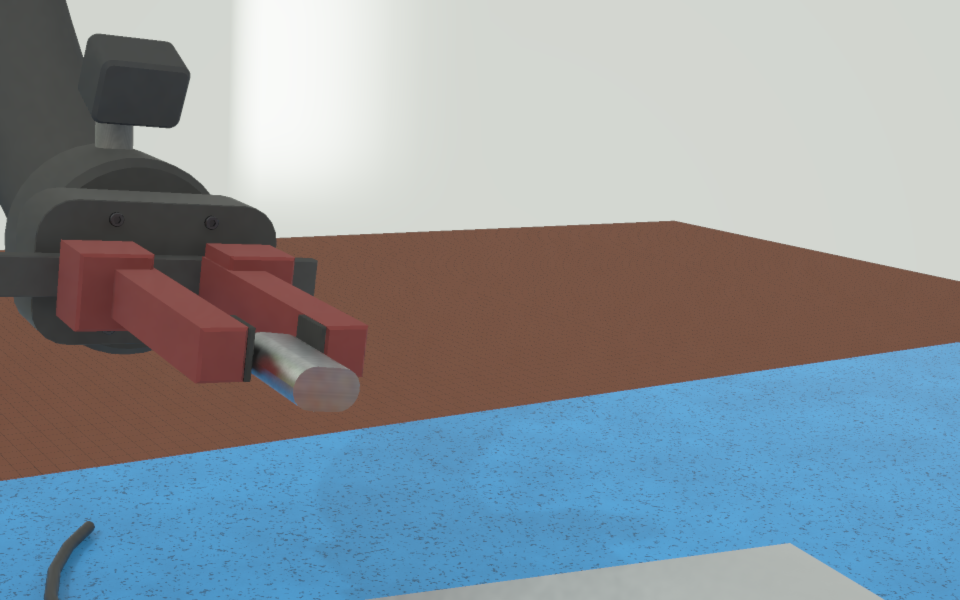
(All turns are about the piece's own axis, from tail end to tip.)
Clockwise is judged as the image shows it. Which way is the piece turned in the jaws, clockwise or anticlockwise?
Clockwise
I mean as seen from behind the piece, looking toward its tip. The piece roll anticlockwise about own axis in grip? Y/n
Yes
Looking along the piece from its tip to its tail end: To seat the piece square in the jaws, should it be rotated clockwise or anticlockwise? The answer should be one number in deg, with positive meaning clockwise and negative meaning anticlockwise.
-5.4
